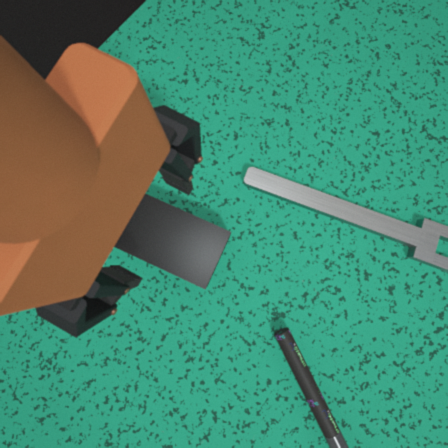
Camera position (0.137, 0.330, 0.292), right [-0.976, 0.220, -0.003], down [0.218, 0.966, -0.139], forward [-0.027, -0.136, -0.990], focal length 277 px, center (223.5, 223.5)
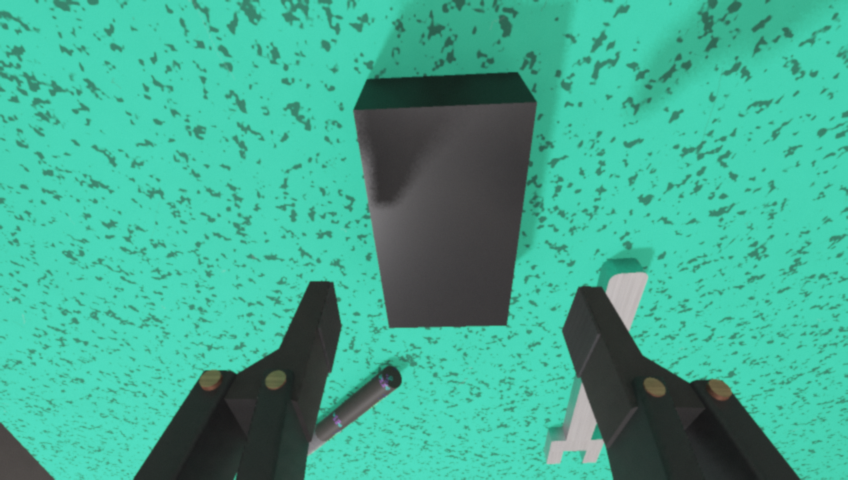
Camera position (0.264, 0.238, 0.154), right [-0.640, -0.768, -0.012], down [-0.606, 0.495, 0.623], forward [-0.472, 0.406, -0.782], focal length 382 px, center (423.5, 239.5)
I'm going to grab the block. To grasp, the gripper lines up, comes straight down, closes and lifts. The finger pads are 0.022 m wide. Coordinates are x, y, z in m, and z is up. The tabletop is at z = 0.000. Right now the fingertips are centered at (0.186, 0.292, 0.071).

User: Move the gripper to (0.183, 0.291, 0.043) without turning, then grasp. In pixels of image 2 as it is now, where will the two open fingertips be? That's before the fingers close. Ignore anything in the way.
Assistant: (359, 253) and (554, 256)

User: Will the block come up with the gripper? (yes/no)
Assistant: no
